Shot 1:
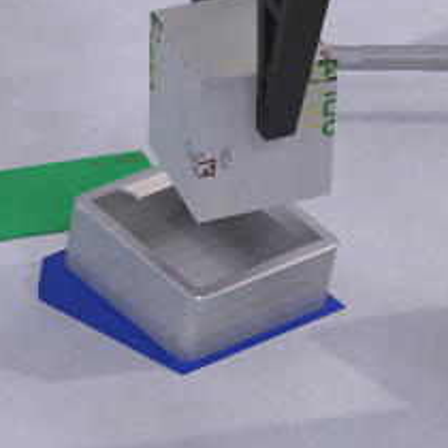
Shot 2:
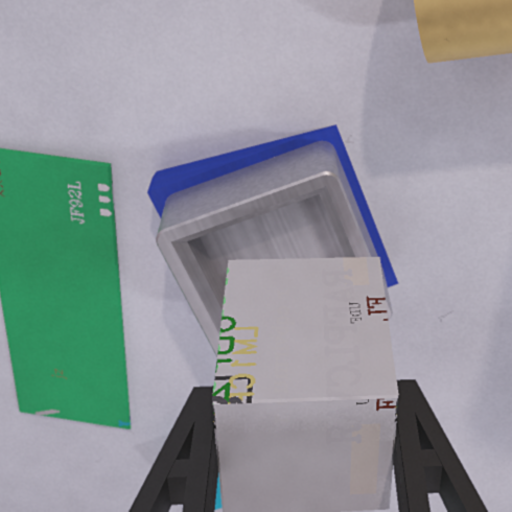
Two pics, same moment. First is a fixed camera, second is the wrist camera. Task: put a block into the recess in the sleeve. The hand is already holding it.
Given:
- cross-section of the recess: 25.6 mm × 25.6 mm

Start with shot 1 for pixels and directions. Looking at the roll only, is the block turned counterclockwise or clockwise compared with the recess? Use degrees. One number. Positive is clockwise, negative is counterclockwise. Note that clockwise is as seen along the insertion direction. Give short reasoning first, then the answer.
Across its leading end, its midline runs from (172, 184) to (303, 156)
Matched to the recess, that would run from (185, 197) to (290, 143)
So it's rolled about 20° clockwise
=> 20
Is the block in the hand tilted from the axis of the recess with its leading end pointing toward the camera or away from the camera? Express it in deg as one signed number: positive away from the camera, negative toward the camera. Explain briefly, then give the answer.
If it were straight, the block would be seen about 55° from end-on
It's seen about 53° from end-on
Its tail end leans 55 - 53 = 2° toward the camera, so its leading end points away from the camera
=> 2
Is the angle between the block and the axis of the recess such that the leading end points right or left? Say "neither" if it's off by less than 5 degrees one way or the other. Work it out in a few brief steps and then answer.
Leading end at (238, 170)
20 mm back along its center line: (241, 76)
If it were straight, that would be at (257, 76)
The difference has a component of 15.9 px left
At about 5.89 px/mm, that's 15.9 / 5.89 = 2.7 mm
Its tail end leans asin(2.7 / 20) = 8° that way, so its leading end points right
=> Right
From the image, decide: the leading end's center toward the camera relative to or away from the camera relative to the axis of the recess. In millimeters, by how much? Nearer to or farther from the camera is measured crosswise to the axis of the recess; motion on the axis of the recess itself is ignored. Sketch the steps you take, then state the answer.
Shot 1: leading end at (238, 170), recess at (206, 219)
Shot 2: leading end at (305, 313), recess at (278, 279)
Let g be the gap along the axis, d the offset away from shot 1's camera, and s the offset to the right in shot 1
s ≈ 3.8 mm
In shot 1 it looks 9.4 mm out along the axis: 0.81 g + 0.58 d = 9.4
In shot 2 it looks 4.4 mm across the axis (right is positive): -0.89 d + 0.45 s = 4.4
Solving: g = 13.8 mm, d = -3.0 mm
=> Toward, 3.0 mm
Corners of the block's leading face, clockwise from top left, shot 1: (148, 146), (277, 118), (330, 195), (197, 224)
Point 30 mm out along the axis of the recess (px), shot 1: (234, 80)
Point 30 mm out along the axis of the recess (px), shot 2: (279, 389)
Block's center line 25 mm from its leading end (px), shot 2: (306, 436)
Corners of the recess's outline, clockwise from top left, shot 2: (185, 247), (319, 199), (366, 309), (240, 353)
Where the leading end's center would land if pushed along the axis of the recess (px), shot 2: (302, 269)
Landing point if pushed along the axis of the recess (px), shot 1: (225, 232)
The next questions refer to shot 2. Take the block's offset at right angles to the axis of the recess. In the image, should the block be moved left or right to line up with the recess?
Left
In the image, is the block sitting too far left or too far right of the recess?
Right
